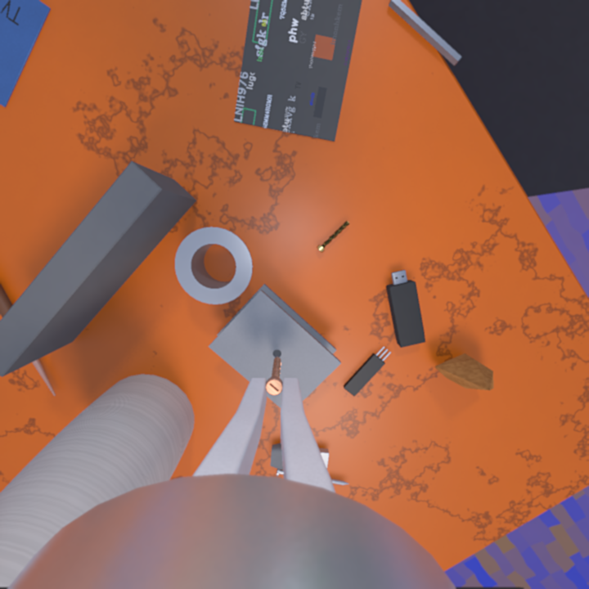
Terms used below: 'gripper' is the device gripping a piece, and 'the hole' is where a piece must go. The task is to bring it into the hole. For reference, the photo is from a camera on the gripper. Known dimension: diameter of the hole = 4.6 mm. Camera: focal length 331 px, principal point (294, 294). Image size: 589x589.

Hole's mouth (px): (277, 353)
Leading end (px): (277, 360)
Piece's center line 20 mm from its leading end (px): (275, 376)
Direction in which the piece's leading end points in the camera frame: [-0.01, -0.19, 0.98]
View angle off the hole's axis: 21°
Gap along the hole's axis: 2 mm
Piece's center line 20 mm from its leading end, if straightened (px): (275, 376)
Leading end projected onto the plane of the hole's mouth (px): (277, 359)
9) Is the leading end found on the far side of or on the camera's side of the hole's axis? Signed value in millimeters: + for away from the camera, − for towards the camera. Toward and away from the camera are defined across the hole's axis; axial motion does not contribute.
+3
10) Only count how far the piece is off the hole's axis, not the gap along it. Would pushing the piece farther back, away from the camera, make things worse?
Yes
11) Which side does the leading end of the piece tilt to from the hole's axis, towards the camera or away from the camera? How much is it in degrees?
0°
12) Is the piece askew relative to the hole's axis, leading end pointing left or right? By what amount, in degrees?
0°
